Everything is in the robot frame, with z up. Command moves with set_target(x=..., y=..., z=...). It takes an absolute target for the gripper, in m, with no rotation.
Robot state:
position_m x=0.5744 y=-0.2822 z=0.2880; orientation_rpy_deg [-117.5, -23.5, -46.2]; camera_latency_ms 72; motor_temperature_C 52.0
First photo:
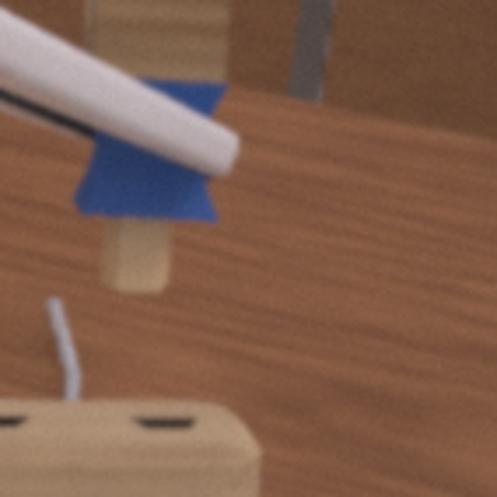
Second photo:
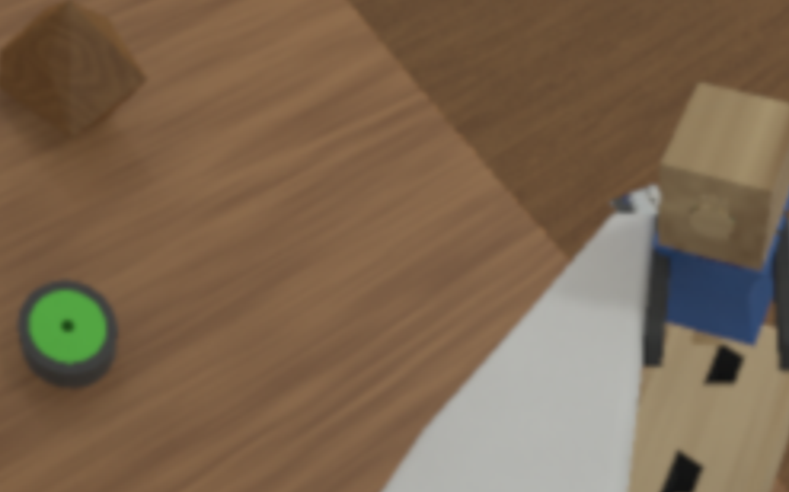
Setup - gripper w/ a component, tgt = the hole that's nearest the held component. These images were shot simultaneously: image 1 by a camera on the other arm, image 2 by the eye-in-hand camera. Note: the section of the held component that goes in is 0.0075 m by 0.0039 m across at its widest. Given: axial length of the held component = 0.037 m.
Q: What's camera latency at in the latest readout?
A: 72 ms

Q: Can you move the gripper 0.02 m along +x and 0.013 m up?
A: set_target(x=0.5944, y=-0.2822, z=0.3010)
